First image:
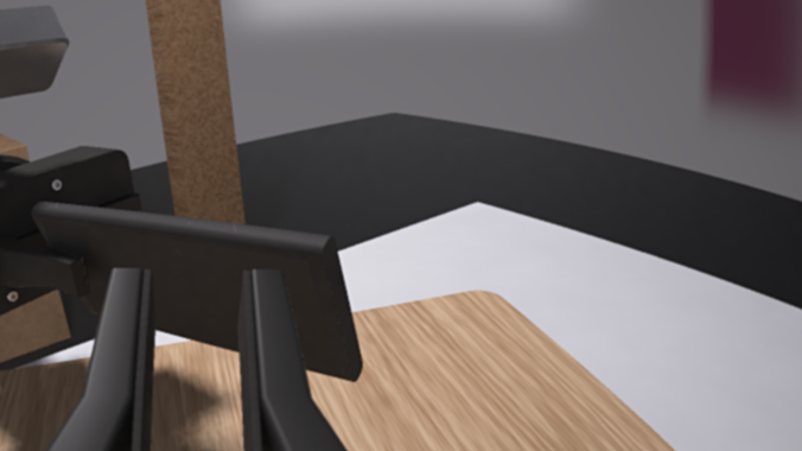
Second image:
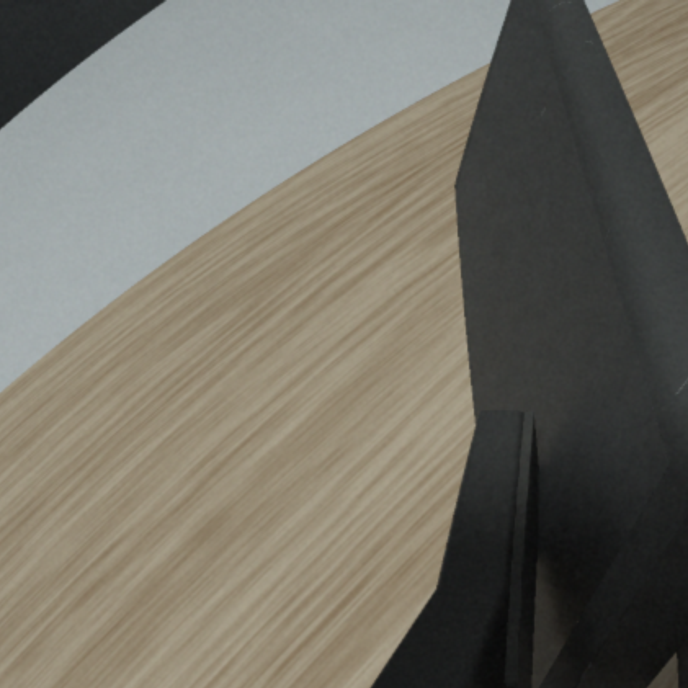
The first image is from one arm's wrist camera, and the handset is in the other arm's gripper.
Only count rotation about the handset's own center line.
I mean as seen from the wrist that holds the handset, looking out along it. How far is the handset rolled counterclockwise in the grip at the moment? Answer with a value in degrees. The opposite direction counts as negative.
-18
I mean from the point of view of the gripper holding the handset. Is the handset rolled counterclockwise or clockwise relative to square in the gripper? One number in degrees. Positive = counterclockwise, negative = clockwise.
-18
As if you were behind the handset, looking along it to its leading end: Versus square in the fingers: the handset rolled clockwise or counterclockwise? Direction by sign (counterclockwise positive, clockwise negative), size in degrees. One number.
-18
